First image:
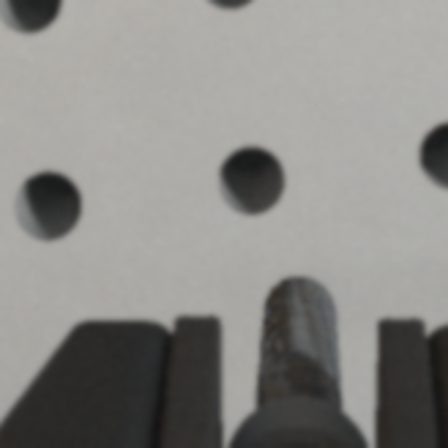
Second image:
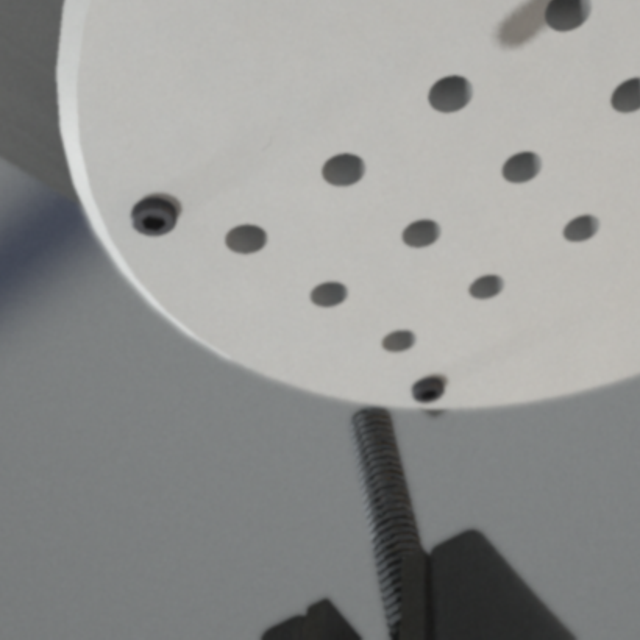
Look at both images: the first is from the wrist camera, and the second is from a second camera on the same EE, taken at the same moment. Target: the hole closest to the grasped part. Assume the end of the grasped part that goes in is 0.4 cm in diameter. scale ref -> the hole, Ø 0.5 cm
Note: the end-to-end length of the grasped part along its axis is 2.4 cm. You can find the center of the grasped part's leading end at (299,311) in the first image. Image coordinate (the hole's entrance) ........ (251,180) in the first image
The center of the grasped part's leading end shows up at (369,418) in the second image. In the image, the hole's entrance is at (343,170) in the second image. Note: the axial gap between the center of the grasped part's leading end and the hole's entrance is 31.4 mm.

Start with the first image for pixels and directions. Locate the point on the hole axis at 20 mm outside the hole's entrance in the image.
(256,254)
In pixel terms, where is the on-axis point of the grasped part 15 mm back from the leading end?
(298,422)
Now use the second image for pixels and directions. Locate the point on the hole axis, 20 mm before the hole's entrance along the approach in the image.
(370,307)
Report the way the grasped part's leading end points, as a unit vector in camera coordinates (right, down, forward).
[-0.22, -0.65, 0.73]
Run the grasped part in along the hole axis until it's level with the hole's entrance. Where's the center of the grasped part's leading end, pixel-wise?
(328,179)
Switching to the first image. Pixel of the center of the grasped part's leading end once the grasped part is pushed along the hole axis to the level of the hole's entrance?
(280,180)
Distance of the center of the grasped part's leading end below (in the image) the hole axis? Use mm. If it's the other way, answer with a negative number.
0.0
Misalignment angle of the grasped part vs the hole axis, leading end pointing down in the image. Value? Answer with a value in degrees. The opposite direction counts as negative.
-1
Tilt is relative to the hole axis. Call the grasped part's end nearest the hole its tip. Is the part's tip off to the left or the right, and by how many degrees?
The right, 3°
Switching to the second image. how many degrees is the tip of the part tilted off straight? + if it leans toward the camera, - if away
-2°
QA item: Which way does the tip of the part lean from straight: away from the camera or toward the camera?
The tip leans 2° away from the camera.
